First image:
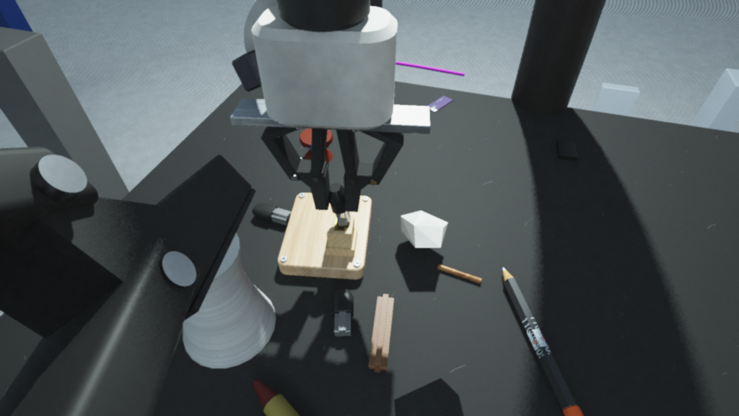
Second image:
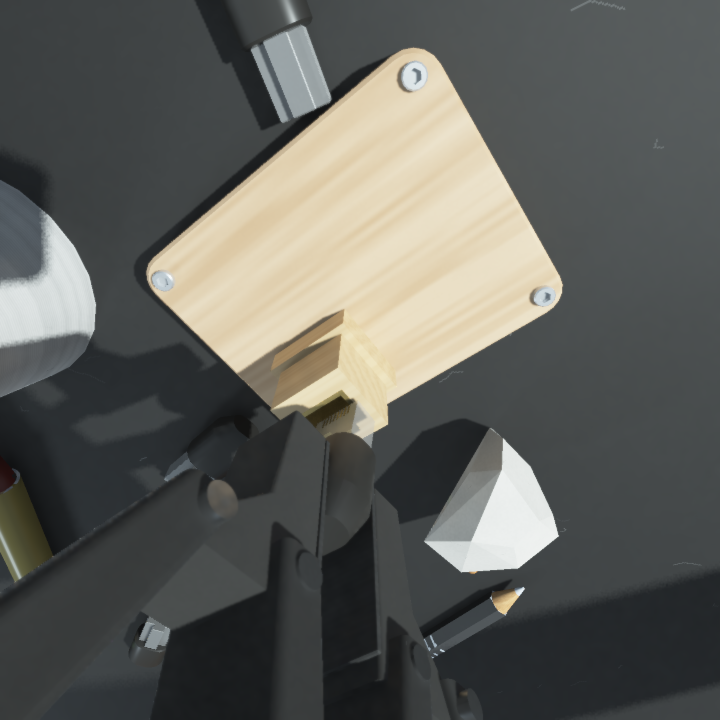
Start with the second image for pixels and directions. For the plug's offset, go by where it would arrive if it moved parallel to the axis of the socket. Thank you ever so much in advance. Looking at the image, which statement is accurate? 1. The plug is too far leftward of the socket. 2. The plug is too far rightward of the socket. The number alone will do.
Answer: 2
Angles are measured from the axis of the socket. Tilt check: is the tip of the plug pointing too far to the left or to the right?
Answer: right
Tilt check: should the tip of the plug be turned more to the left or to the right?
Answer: left
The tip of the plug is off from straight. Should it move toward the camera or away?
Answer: toward
